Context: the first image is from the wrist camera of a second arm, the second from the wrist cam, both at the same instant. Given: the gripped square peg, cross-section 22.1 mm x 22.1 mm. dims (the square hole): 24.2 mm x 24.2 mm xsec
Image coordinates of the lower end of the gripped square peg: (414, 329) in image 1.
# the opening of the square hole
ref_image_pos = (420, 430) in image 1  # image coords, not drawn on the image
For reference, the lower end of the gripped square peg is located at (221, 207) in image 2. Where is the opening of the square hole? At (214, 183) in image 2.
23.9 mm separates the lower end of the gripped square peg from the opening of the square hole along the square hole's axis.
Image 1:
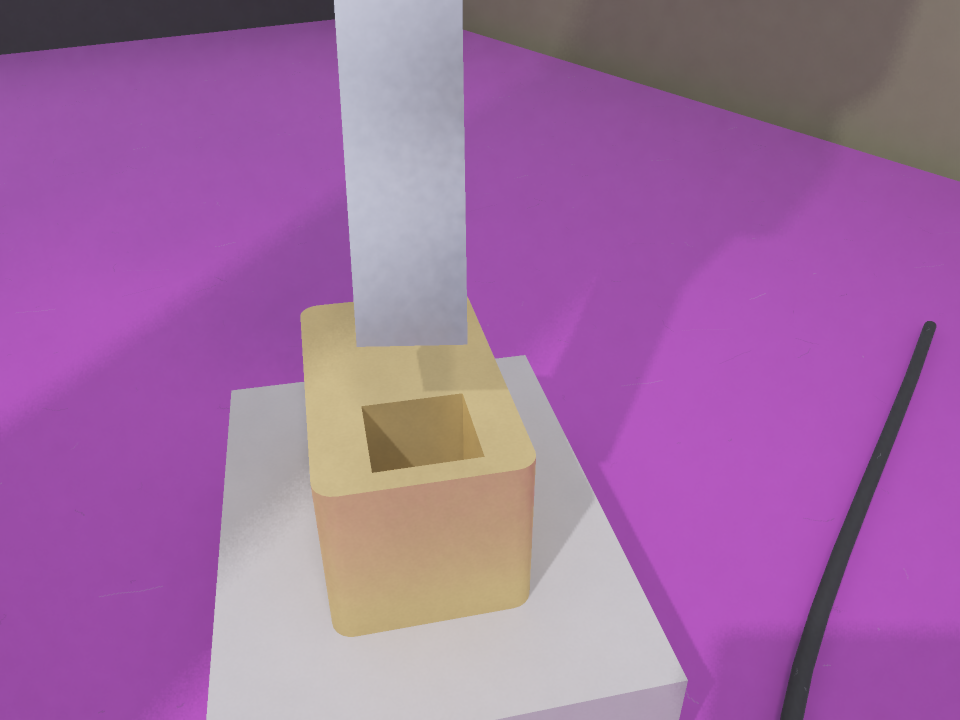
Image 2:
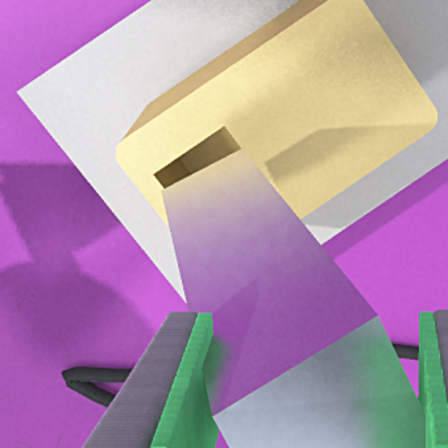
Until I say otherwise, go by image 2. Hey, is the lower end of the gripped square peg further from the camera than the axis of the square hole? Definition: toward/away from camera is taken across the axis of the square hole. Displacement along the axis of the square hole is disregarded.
no
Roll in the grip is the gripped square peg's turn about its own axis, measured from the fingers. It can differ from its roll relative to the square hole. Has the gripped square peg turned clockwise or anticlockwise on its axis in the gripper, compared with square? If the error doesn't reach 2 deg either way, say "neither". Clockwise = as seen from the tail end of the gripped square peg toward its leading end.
anticlockwise
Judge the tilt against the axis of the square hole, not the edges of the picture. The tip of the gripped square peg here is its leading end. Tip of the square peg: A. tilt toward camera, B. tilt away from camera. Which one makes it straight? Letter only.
A
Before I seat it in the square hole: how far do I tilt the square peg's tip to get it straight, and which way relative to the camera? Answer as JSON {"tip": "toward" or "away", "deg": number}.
{"tip": "toward", "deg": 7.9}
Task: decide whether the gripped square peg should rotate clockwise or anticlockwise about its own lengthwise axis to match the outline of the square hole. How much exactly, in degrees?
anticlockwise, 10.3 deg
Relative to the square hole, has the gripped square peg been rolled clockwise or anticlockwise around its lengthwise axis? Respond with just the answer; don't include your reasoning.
clockwise
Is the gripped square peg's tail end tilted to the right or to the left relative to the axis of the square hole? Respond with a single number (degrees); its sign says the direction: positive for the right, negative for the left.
10.3
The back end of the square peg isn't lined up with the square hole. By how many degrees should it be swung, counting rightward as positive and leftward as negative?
-10.3°
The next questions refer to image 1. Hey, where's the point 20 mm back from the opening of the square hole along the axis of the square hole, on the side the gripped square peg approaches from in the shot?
(416, 355)
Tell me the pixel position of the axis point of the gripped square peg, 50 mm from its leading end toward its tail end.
(404, 80)
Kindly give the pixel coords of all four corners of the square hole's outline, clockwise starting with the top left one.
(361, 406), (462, 393), (484, 456), (371, 472)
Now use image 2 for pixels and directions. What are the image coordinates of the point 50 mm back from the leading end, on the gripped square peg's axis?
(256, 277)
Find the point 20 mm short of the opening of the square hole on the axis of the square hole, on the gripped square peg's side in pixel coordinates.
(207, 209)
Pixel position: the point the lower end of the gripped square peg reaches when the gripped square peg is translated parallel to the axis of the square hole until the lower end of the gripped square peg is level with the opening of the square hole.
(227, 176)
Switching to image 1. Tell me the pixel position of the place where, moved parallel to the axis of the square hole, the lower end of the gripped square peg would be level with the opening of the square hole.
(419, 418)
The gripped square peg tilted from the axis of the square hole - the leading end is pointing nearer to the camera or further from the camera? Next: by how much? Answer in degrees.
nearer, 12.9 deg
